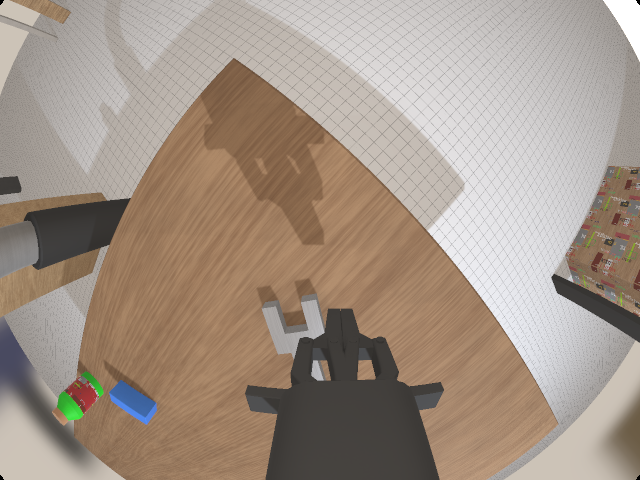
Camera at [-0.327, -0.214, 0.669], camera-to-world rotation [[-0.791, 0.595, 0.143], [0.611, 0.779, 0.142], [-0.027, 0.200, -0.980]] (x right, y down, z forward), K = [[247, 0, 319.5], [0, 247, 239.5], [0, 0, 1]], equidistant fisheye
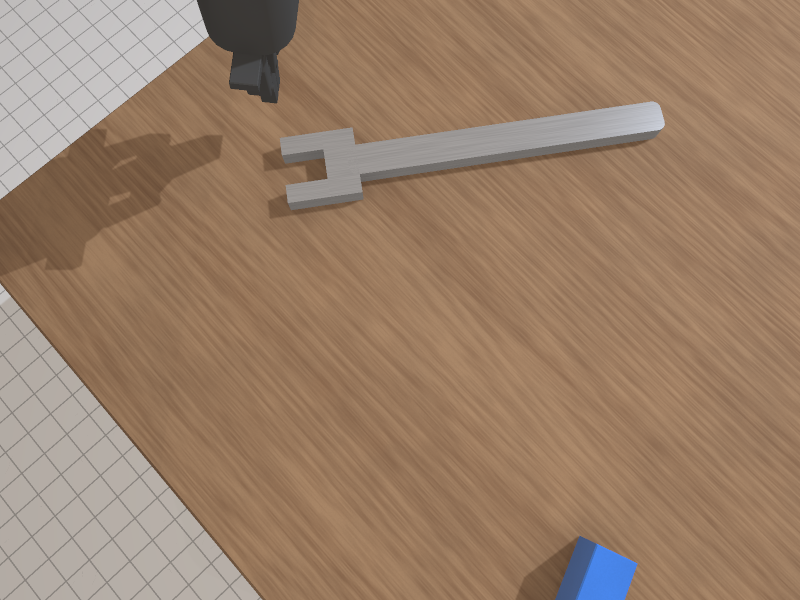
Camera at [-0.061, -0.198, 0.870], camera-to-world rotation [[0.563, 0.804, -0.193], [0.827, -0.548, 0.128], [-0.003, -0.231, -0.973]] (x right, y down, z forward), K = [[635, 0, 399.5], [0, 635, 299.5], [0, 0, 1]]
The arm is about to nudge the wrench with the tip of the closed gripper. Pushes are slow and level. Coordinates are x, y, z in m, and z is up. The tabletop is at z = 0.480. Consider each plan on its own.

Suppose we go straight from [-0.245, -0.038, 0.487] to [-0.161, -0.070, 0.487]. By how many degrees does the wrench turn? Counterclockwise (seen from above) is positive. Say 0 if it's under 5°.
-14

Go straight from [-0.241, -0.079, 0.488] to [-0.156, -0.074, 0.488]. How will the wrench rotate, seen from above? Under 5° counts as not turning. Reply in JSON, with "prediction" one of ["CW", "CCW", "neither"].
{"prediction": "CCW"}

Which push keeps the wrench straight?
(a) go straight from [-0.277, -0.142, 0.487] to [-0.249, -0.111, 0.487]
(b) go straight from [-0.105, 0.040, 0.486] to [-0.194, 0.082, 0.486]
(a)

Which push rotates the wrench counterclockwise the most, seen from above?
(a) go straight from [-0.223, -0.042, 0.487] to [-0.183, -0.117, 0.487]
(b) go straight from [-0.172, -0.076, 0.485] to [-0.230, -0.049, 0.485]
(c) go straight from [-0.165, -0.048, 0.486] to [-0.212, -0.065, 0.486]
(a)

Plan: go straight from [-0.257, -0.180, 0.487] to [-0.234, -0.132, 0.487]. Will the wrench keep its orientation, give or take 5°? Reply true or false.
true

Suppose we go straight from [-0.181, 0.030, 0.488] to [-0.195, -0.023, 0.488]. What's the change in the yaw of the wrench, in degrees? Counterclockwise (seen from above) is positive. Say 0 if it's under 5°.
0
